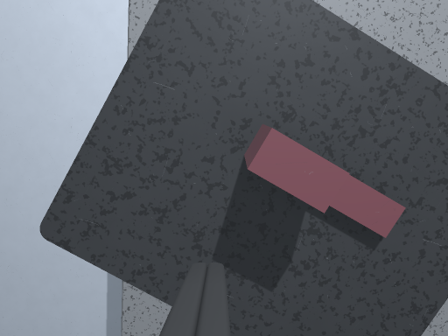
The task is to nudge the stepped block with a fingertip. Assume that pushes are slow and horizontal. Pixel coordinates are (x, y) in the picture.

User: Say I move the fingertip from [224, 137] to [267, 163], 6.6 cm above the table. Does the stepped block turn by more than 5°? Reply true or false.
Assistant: false
